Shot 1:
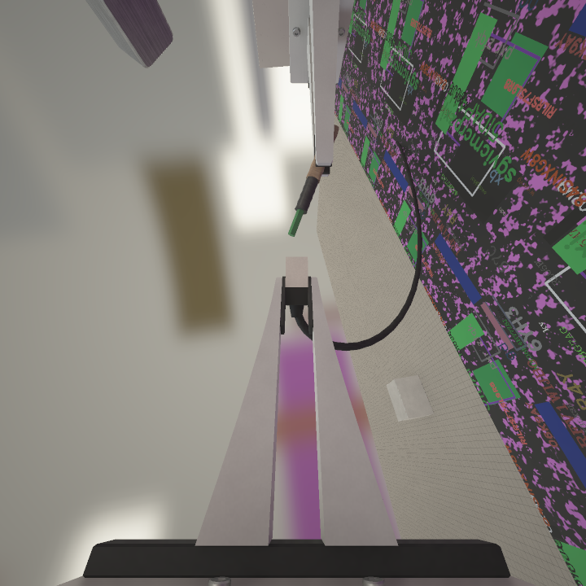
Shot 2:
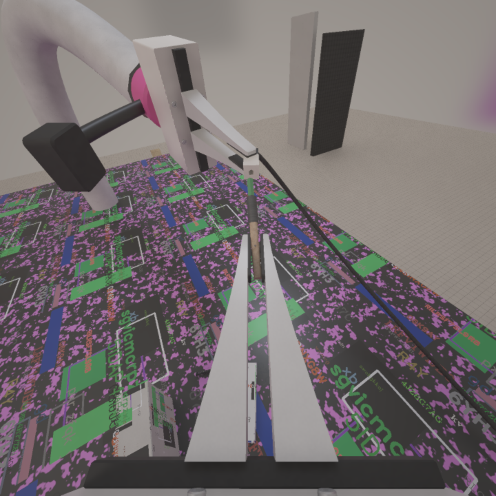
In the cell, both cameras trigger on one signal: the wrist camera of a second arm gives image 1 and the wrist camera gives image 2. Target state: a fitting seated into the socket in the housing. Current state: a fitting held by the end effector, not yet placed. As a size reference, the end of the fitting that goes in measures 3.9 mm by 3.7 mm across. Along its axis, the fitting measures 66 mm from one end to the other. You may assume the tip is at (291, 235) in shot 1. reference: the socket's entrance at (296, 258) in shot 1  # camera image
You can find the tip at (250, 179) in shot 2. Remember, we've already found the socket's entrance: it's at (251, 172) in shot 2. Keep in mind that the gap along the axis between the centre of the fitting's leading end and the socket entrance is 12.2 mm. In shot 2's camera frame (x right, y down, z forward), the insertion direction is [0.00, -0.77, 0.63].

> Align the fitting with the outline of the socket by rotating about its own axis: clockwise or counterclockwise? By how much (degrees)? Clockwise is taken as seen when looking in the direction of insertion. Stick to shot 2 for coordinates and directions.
Can't tell exactly from this view: probably between 38° clockwise and 5° counterclockwise. A closer look or another angle would help.
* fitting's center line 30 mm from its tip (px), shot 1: (311, 184)
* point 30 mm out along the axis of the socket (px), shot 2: (251, 199)
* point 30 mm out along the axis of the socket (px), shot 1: (296, 202)

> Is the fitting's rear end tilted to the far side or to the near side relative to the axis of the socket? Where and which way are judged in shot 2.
far side

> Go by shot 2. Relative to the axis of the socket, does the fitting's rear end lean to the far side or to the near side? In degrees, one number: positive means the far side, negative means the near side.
20

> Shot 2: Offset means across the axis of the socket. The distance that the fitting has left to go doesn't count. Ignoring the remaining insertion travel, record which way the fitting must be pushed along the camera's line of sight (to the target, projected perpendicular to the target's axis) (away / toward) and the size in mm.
Away, 2.7 mm

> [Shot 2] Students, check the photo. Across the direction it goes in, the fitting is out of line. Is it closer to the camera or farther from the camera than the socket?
Closer
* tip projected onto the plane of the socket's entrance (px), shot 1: (291, 258)
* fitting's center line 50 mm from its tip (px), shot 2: (255, 251)
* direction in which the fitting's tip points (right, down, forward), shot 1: [-0.34, 0.93, -0.12]
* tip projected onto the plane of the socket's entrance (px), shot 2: (249, 169)

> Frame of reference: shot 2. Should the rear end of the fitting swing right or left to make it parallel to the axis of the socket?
left

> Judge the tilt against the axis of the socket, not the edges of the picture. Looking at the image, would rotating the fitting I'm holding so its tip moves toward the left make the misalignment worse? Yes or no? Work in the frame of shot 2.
Yes

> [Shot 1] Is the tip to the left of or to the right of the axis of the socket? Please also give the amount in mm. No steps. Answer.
left, 2.7 mm

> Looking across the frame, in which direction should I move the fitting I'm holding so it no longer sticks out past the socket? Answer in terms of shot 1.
To the right.
